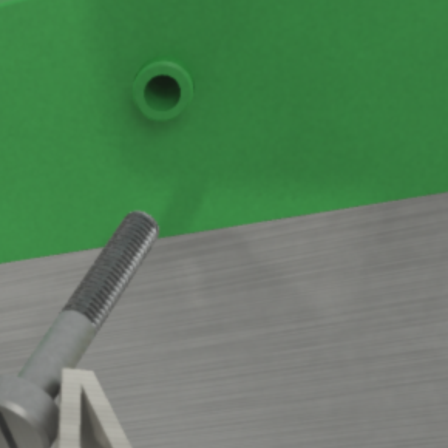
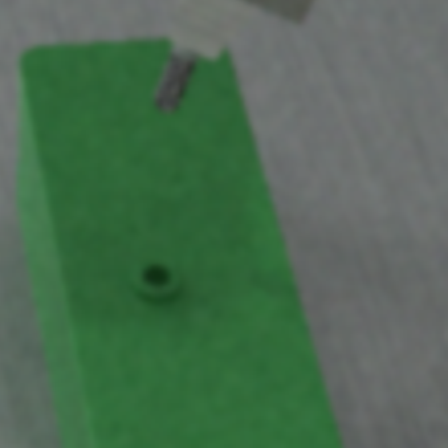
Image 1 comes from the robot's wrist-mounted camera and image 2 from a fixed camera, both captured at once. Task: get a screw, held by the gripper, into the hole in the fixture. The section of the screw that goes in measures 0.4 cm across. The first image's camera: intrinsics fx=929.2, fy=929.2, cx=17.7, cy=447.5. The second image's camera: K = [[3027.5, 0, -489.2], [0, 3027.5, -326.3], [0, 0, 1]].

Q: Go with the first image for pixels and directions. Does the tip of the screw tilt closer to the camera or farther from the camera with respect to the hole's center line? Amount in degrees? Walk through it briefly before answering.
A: Tip at [141, 226]
20 mm back along its center line: [53, 361]
If it were straight, that would be at [116, 341]
The difference has a component of 42.2 px farther from the camera
At about 9.41 px/mm, that's 42.2 / 9.41 = 4.5 mm
Its rear end leans asin(4.5 / 20) = 13° that way, so its tip points closer to the camera
Answer: closer, 13°
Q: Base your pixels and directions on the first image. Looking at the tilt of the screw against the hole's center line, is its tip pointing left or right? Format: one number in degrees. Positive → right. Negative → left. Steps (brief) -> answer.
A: Tip at [141, 226]
20 mm back along its center line: [53, 361]
If it were straight, that would be at [116, 341]
The difference has a component of 58.7 px left
At about 11.62 px/mm, that's 58.7 / 11.62 = 5.1 mm
Its rear end leans asin(5.1 / 20) = 15° that way, so its tip points right
Answer: 15
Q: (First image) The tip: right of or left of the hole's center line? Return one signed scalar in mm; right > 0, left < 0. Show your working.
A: Tip at [141, 226], hole at [162, 93]
Gap along the axis ≈ 34.9 mm
Pushed straight in, it lands at [170, 94]
Its miss has a component of 8.6 px right
Scale that way ≈ 7.9 px/mm
Offset = 8.6 / 7.9 = 1.1 mm
Answer: 1.1
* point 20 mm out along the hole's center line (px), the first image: [146, 160]
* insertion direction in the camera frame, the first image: [0.20, -0.65, 0.73]
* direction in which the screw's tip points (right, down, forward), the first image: [0.46, -0.72, 0.52]
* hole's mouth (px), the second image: [157, 275]
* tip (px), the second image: [166, 101]
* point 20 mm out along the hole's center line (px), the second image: [161, 180]
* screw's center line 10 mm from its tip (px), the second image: [179, 67]
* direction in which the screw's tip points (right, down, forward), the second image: [-0.02, 0.61, 0.79]
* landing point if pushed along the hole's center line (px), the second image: [158, 271]
